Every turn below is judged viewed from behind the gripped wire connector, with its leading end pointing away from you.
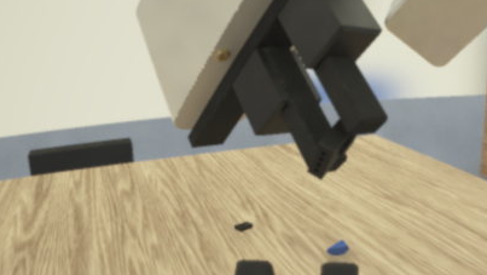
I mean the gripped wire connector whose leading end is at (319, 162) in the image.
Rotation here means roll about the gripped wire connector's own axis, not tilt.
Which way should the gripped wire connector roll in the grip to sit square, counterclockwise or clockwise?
counterclockwise

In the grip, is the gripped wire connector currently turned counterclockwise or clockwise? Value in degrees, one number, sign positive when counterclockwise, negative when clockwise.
-15
